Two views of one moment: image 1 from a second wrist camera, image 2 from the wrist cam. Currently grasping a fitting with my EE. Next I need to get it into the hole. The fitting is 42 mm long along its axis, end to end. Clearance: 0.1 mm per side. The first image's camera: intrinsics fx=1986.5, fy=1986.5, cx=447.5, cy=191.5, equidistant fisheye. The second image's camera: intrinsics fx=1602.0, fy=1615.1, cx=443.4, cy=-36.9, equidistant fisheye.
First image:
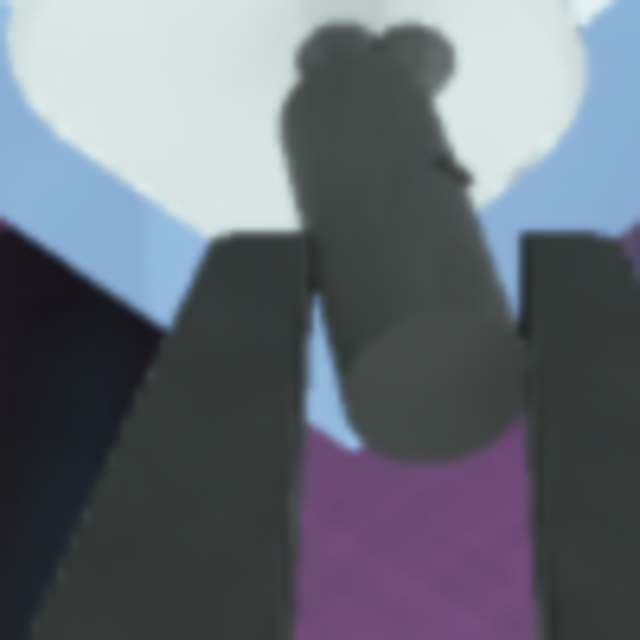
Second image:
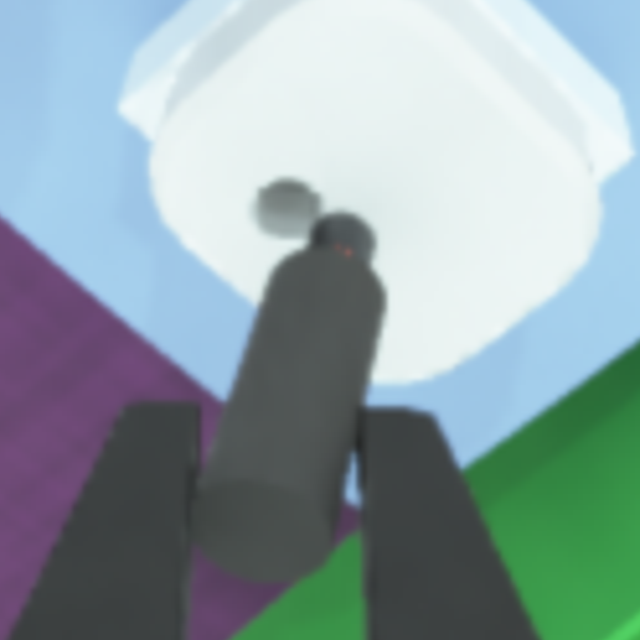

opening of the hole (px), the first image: (410, 63)
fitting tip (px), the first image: (338, 58)
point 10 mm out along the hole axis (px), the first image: (415, 134)
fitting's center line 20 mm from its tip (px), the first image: (379, 194)
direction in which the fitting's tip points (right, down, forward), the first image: [-0.19, -0.54, 0.82]
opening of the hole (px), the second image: (288, 211)
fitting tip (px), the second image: (343, 238)
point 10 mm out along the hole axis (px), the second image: (282, 264)
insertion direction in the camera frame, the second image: [-0.03, -0.38, 0.92]
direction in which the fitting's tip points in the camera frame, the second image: [0.11, -0.42, 0.90]
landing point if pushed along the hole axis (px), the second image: (343, 228)
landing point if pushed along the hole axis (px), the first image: (338, 46)
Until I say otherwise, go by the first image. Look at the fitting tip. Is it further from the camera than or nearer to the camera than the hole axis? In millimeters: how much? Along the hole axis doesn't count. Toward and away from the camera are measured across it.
1.9 mm nearer
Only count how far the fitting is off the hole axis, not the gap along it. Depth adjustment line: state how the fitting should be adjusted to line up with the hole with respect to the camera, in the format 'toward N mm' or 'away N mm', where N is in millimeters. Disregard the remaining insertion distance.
away 1.9 mm
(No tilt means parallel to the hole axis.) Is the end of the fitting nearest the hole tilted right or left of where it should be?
left
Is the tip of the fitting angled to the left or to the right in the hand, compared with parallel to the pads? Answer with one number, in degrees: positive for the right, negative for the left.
-10
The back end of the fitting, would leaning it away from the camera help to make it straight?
Yes
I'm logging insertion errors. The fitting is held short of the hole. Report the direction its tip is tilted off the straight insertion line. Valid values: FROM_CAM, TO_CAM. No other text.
FROM_CAM
